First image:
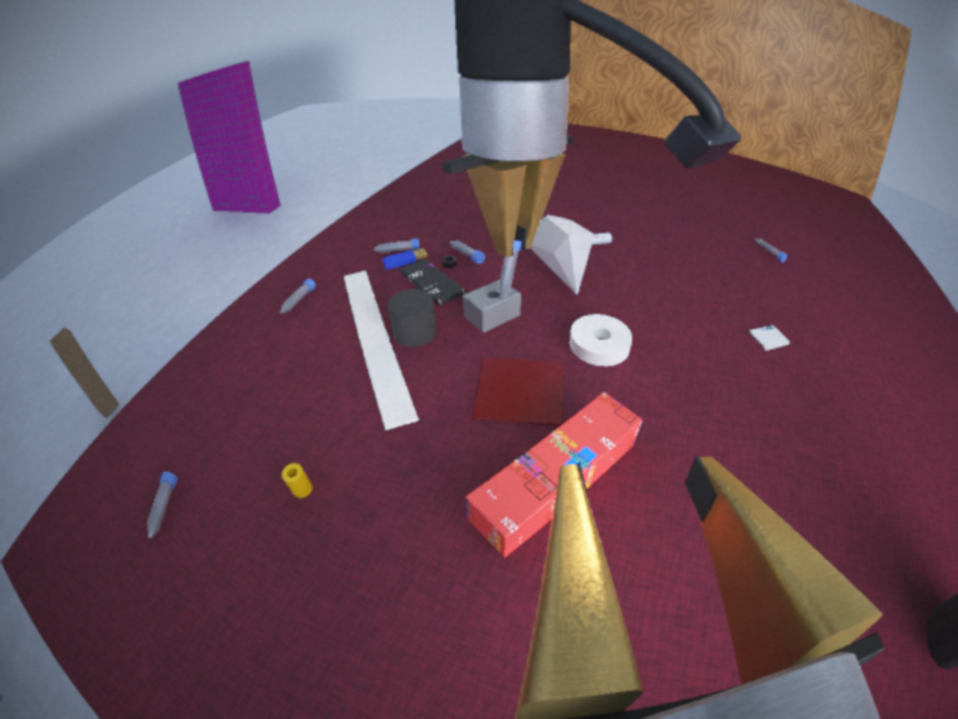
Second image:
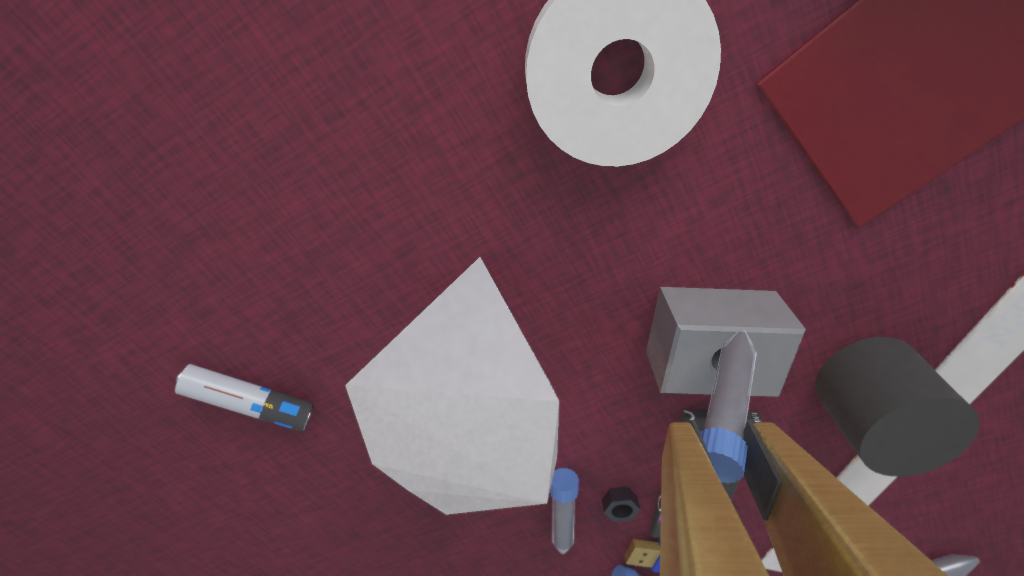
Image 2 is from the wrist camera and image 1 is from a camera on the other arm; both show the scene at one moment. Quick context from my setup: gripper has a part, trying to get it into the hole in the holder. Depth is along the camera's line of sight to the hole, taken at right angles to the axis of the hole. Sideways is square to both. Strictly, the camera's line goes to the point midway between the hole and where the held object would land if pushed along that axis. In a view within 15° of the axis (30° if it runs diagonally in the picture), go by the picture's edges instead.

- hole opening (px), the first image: (493, 293)
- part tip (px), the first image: (501, 300)
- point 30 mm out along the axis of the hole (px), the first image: (493, 260)
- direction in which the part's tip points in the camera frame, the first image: [-0.19, 0.92, 0.33]
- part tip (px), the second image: (742, 332)
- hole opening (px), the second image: (729, 361)
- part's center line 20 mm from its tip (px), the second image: (732, 383)
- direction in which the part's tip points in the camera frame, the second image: [0.41, -0.61, 0.68]
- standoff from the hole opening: 0.6 mm
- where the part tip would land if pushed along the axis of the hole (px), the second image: (741, 330)
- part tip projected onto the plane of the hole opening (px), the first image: (501, 300)
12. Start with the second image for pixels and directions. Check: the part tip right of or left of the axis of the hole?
right
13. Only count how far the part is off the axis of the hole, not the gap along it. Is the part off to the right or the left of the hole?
It's off to the right.
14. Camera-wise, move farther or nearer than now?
Farther
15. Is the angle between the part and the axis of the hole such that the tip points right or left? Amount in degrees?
26 degrees right
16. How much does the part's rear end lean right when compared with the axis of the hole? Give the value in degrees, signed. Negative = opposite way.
-26
